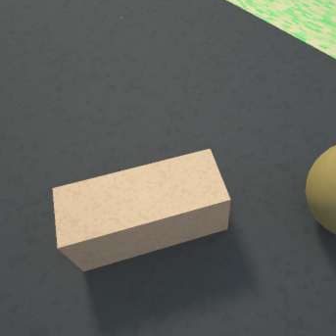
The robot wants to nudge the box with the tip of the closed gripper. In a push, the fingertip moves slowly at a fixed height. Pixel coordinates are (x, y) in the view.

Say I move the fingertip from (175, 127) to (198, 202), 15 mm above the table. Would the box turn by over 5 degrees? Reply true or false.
true
